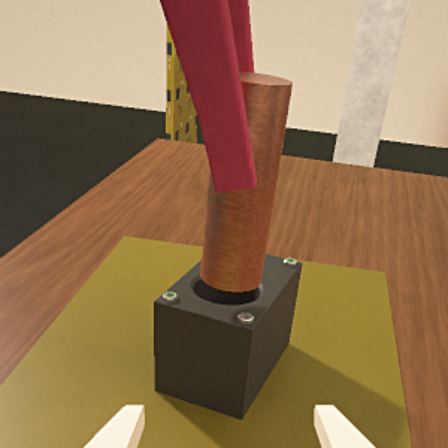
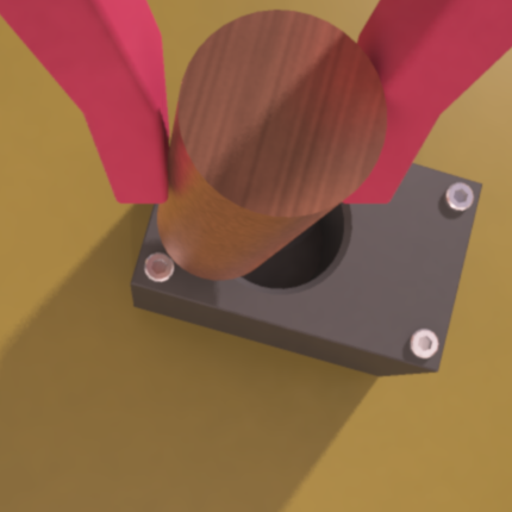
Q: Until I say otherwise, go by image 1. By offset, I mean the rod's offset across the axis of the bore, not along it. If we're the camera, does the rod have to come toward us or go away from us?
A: away from us
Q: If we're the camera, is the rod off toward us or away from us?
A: toward us
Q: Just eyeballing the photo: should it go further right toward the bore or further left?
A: It should go further left.
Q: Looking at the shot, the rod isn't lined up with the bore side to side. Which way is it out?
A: Right
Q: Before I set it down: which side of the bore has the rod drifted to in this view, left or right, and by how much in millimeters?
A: Right, 1.3 millimeters
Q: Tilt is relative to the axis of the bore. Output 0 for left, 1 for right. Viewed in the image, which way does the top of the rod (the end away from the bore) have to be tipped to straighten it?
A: 0
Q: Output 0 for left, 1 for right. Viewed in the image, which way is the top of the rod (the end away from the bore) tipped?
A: 1
